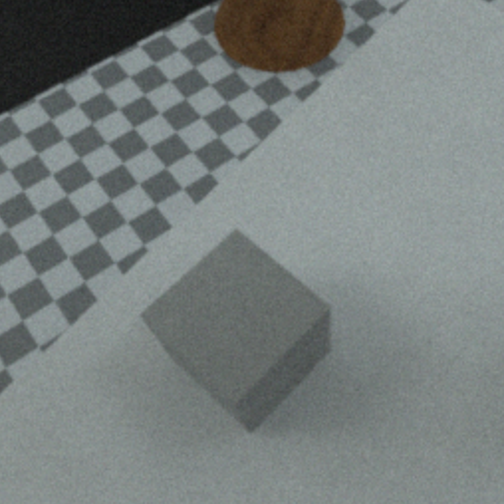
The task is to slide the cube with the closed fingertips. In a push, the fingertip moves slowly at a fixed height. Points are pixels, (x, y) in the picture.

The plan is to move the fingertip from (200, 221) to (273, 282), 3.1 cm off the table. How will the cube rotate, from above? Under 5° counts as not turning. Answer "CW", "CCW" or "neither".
CW
